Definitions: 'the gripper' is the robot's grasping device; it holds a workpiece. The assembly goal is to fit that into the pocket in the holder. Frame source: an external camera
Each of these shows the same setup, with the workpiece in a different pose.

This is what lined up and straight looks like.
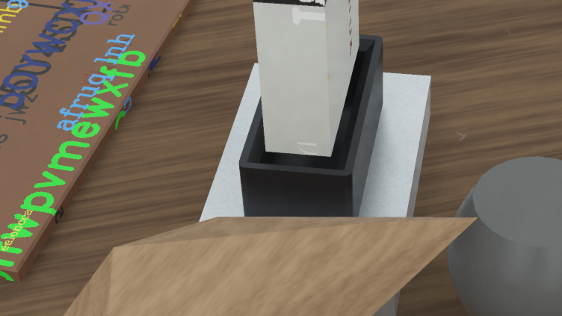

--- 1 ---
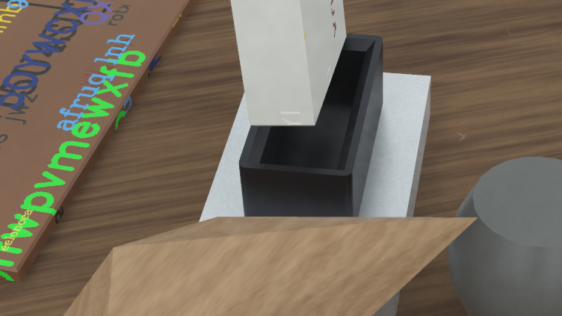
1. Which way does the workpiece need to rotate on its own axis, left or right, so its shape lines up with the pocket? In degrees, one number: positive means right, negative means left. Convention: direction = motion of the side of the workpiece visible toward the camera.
0
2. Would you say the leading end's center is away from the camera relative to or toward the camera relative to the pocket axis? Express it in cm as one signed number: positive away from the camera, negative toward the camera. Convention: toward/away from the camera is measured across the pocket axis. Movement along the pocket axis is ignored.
0.17
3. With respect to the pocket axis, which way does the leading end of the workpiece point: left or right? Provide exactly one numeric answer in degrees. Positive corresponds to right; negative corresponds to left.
3
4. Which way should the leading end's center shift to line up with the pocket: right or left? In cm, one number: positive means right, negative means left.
0.28
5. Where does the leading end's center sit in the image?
x=300, y=79
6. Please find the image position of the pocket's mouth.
x=314, y=97
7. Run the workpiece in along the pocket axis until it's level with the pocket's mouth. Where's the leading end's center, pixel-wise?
x=301, y=93

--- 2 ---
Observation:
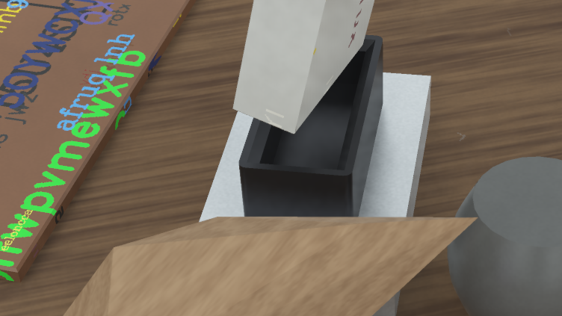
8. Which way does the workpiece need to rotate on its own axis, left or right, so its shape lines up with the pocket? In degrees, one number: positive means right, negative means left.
13
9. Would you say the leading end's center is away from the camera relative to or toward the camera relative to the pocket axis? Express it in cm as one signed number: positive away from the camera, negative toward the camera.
-0.21
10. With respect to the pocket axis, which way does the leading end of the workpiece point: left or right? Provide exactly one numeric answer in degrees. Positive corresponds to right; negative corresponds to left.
-14
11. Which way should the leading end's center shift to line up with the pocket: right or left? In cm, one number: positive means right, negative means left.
0.27
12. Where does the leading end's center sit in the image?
x=300, y=76
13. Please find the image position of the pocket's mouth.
x=314, y=97
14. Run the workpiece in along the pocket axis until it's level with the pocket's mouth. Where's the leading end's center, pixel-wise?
x=302, y=104
